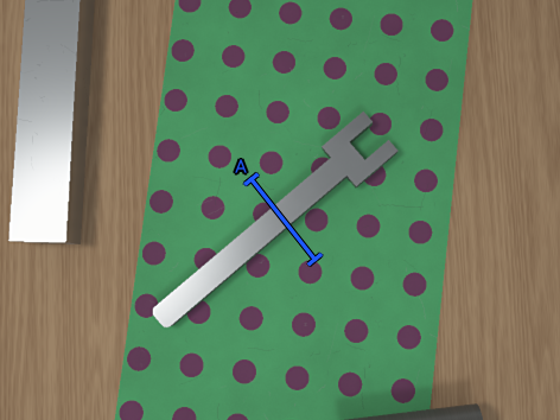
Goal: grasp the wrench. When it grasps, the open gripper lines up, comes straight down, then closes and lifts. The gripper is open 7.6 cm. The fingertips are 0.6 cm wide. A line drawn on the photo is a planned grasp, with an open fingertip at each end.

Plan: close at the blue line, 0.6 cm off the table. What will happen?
It's held firmly, and lifts cleanly.
